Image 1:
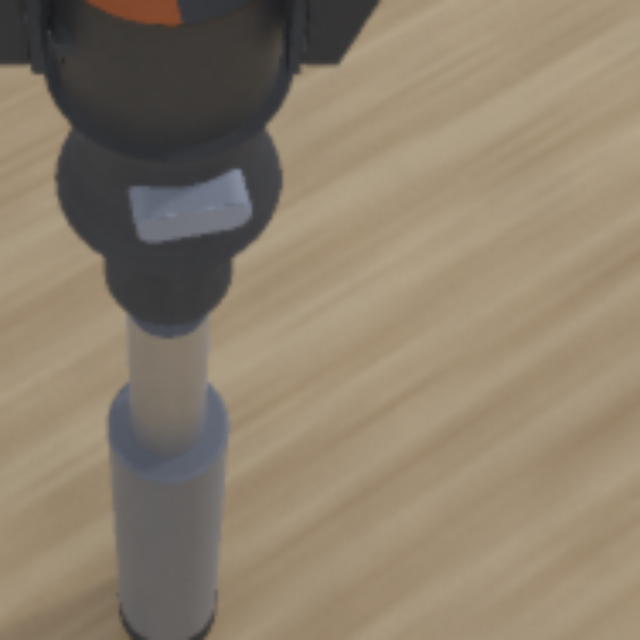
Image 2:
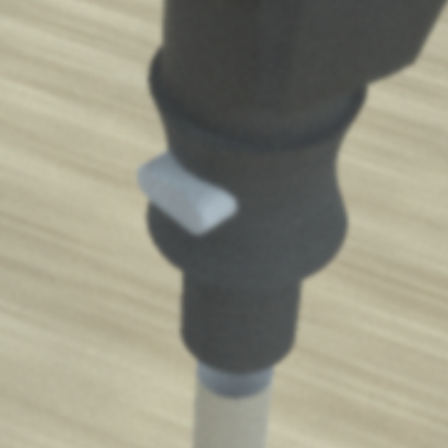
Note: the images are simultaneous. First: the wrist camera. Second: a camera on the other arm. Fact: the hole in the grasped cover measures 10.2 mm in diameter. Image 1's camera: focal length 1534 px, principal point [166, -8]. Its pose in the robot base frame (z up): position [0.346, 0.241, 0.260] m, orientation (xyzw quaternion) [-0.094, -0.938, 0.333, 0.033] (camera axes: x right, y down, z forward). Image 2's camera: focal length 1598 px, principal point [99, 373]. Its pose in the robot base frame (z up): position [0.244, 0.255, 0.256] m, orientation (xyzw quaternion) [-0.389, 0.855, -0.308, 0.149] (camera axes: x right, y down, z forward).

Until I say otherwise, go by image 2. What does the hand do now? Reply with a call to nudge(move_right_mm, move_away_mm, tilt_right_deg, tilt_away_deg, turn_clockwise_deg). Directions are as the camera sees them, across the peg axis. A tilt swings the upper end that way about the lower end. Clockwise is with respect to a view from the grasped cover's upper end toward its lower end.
nudge(0.0, 0.0, 0, 0, 0)
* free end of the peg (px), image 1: [168, 299]
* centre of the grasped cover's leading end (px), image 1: [168, 268]
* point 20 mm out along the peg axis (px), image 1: [168, 204]
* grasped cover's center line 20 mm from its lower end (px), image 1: [168, 168]
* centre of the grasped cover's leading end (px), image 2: [237, 331]
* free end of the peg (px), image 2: [234, 368]
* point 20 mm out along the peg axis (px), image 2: [243, 253]
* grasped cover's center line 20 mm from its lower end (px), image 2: [247, 209]
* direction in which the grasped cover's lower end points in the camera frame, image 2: [0.01, 0.64, 0.77]
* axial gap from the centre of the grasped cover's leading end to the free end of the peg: 0.0068 m
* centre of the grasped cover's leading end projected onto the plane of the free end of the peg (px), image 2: [234, 368]
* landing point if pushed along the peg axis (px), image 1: [168, 299]
